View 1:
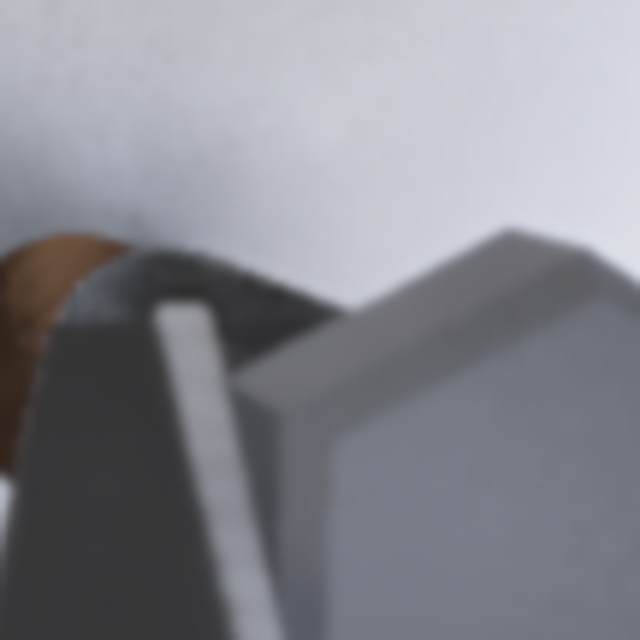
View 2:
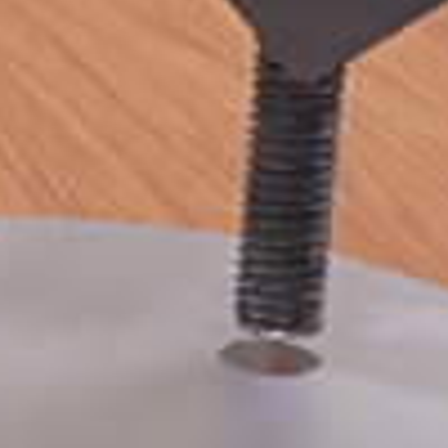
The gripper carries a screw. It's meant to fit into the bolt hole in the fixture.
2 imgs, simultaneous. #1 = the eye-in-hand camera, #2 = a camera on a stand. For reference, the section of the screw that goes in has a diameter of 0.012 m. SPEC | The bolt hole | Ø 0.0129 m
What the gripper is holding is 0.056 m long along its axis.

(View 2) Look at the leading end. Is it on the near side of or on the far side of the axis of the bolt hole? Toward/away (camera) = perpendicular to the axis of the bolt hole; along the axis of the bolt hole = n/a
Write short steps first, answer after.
View 2: leading end at (278, 325), bolt hole at (270, 357)
View 1: leading end at (165, 371), bolt hole at (76, 368)
Let g be the gap along the axis, d the offset away from view 2's camera, and s the offset to the right in view 2
s ≈ 0.5 mm
In view 2 it looks 4.1 mm out along the axis: 0.94 g + 0.34 d = 4.1
In view 1 it looks -2.4 mm across the axis (down is positive): -0.78 d + 0.63 s = -2.4
Solving: g = 3.1 mm, d = 3.5 mm
Final answer: Far side

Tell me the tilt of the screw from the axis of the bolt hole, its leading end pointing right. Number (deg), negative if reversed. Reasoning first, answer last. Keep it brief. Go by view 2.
Leading end at (278, 325)
30 mm back along its center line: (297, 95)
If it were straight, that would be at (301, 96)
The difference has a component of 4.0 px left
At about 8.1 px/mm, that's 4.0 / 8.1 = 0.5 mm
Its tail end leans asin(0.5 / 30) = 1° that way, so its leading end points right
Final answer: 1
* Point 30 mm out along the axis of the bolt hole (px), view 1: (226, 483)
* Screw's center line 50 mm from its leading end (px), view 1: (525, 573)
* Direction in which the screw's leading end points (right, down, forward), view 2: [-0.08, 0.97, 0.23]
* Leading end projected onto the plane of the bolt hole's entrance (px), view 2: (275, 348)
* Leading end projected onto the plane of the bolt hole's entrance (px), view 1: (150, 361)

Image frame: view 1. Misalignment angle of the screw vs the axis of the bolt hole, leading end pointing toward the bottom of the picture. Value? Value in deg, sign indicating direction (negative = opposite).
1

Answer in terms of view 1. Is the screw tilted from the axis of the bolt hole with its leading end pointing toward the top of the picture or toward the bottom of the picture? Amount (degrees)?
Down, 1°
